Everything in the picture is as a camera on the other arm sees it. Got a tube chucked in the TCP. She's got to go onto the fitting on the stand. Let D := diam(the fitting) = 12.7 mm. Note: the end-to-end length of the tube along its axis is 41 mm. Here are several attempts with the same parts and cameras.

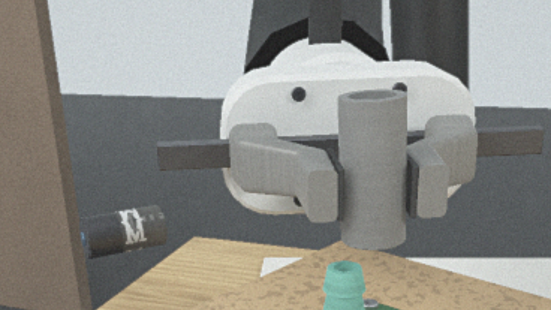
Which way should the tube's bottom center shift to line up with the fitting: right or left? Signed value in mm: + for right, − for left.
-8.1
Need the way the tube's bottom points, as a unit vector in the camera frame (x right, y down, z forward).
[0.08, 0.91, 0.40]

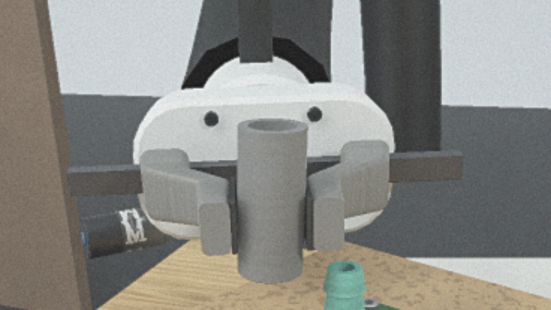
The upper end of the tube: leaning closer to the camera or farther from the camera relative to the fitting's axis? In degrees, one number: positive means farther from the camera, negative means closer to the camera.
-0.5
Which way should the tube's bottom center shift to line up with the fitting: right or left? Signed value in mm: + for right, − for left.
+21.5
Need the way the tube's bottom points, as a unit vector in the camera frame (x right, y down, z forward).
[-0.01, 0.91, 0.41]

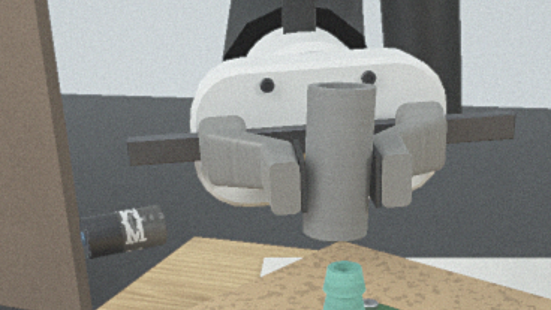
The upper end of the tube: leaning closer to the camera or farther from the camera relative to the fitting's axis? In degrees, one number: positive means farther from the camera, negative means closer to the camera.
+2.0
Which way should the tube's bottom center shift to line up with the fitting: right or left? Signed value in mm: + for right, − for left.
+2.9
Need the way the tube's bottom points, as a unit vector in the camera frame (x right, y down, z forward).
[0.00, 0.93, 0.37]

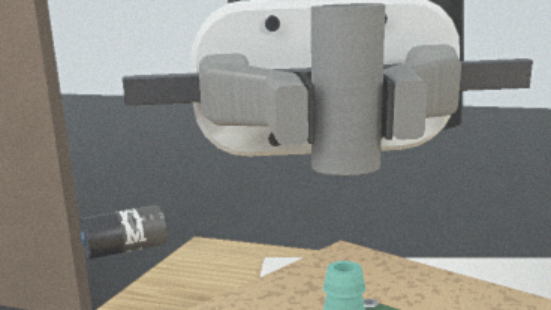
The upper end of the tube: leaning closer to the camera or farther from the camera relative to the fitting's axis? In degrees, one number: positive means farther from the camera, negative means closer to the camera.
0.0
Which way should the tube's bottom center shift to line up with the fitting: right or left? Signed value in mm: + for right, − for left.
0.0
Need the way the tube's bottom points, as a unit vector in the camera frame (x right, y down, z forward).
[0.04, 0.92, 0.40]

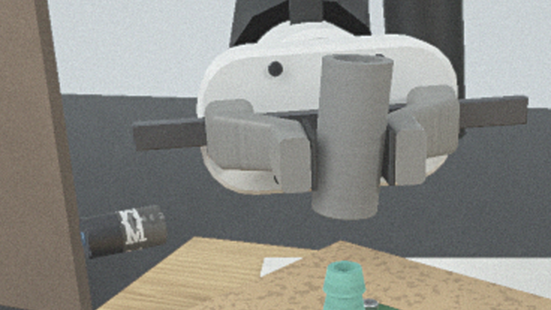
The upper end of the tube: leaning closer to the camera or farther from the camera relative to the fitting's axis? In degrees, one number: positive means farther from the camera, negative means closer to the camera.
-0.8
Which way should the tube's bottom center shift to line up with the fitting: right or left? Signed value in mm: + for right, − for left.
+0.4
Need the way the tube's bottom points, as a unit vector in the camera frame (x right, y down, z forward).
[-0.03, 0.91, 0.42]

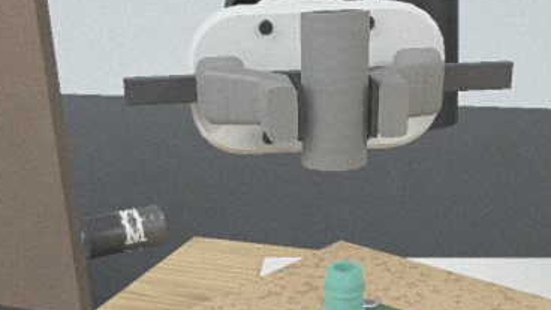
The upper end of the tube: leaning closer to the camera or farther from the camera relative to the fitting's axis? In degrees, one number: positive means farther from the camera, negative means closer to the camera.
0.0
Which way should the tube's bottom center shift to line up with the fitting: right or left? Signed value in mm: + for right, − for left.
+3.3
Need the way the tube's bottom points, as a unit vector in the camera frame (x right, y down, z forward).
[0.04, 0.92, 0.40]

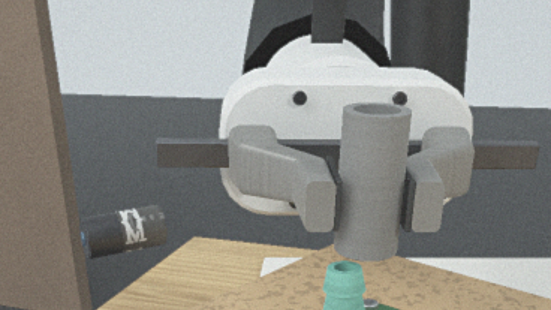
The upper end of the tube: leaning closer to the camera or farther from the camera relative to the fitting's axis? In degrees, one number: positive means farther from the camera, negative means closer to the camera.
-1.6
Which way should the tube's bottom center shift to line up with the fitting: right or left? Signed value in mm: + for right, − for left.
-5.9
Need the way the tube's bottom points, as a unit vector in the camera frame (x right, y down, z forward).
[-0.01, 0.90, 0.43]

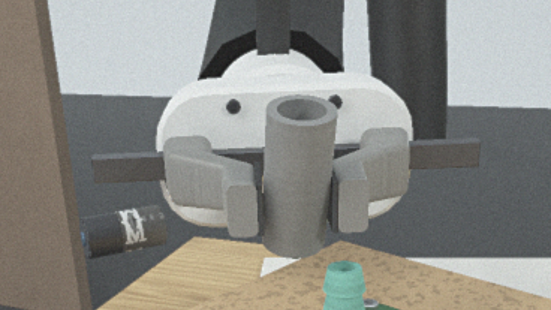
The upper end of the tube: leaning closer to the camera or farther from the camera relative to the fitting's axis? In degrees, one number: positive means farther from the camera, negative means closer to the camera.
-14.3
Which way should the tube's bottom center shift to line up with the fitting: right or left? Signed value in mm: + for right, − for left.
+15.0
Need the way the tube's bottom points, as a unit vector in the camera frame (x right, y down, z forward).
[-0.02, 0.79, 0.62]
